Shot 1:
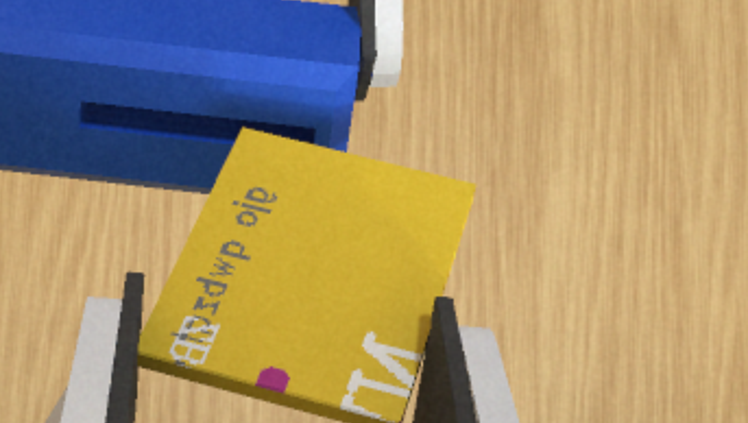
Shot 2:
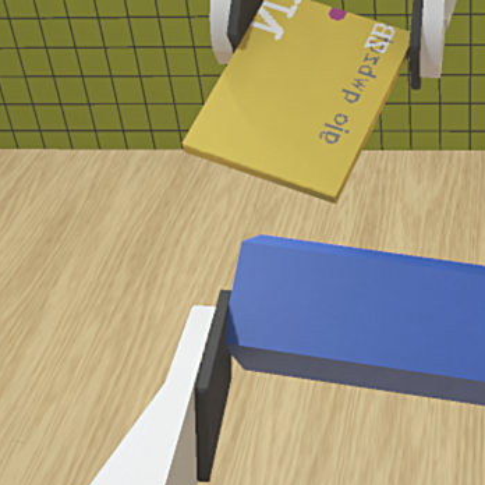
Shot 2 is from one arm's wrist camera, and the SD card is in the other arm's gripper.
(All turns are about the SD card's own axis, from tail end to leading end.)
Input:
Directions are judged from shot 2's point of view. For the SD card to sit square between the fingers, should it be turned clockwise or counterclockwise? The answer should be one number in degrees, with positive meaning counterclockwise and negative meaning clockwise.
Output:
+2.1
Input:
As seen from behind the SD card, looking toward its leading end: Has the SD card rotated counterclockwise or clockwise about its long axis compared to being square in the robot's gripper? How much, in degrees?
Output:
Counterclockwise, 2.1 deg
